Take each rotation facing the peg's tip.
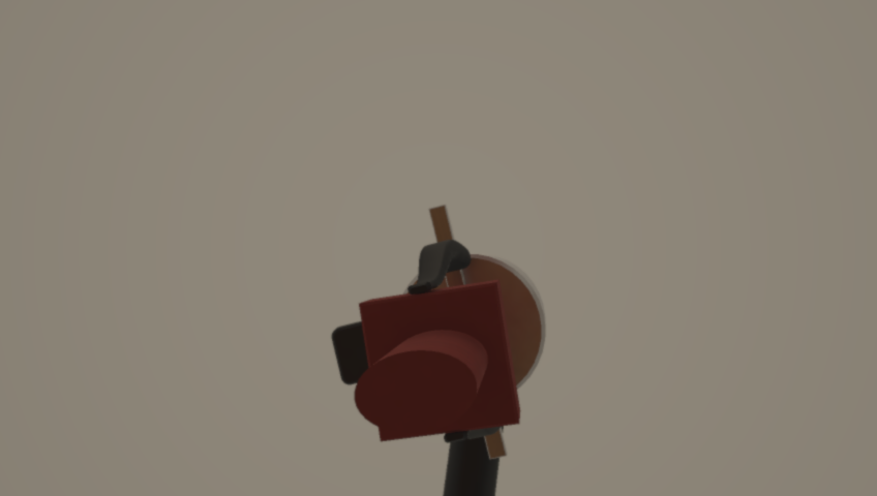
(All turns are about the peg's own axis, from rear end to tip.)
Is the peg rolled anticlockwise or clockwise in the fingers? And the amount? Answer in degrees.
clockwise, 5 deg
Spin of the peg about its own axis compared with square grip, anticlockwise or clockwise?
clockwise
